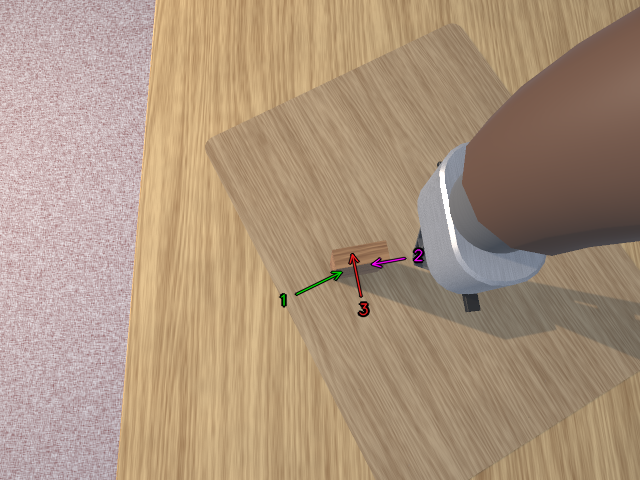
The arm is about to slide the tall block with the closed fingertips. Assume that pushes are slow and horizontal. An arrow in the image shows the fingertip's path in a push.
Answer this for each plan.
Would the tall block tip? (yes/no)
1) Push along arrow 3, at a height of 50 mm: yes
